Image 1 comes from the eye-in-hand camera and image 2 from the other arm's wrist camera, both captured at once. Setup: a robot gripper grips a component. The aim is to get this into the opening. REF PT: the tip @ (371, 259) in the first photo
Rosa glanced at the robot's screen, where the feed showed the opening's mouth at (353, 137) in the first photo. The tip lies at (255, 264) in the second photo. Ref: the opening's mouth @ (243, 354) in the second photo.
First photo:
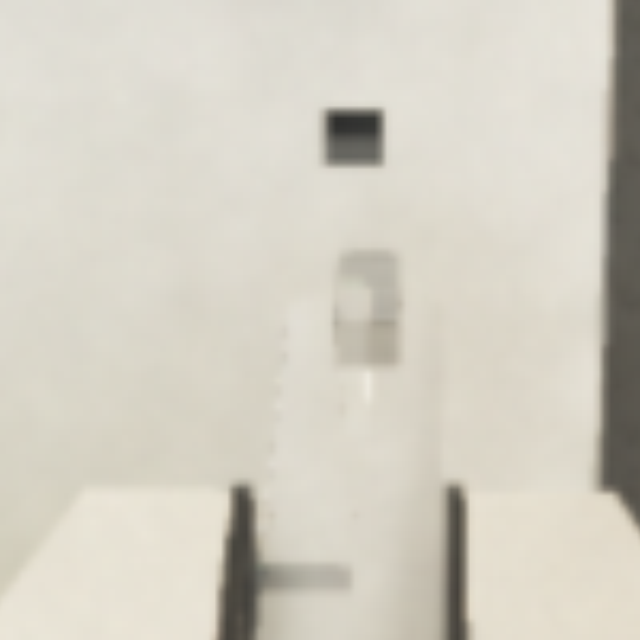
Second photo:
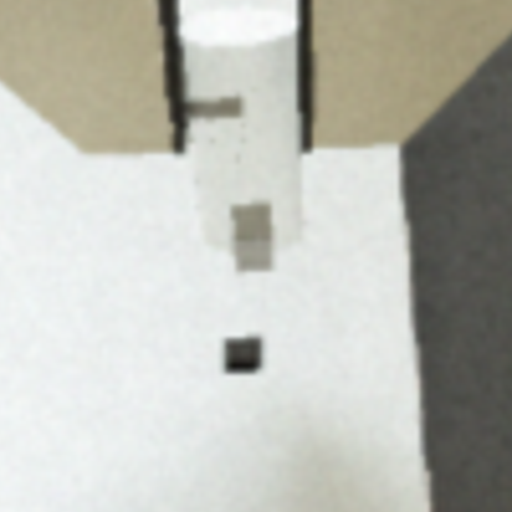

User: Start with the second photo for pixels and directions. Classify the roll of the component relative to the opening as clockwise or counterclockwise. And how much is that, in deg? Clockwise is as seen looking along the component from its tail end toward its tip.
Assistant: Can't tell exactly from this view: somewhere between 14 degrees clockwise and 17 degrees counterclockwise. I'd look again from closer, or from another side.
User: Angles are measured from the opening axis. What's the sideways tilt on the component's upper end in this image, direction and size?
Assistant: Left, 2°
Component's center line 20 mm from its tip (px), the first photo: (357, 475)
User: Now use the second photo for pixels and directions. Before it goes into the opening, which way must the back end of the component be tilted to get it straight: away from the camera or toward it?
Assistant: The back end must be tilted 7° away from the camera.
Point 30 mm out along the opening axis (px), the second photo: (238, 169)
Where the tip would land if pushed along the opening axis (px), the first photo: (374, 146)
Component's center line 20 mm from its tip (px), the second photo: (246, 156)
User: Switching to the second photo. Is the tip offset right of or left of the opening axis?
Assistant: Right
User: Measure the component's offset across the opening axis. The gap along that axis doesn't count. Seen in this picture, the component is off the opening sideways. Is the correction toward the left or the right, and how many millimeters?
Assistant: Toward the left, 1 mm
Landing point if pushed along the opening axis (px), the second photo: (257, 359)
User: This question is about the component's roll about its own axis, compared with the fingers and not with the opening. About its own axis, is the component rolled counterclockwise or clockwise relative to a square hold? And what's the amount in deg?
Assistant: Can't tell exactly from this view: probably between 10 degrees clockwise and 21 degrees counterclockwise. A closer look or another angle would help.
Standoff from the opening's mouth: 16 mm
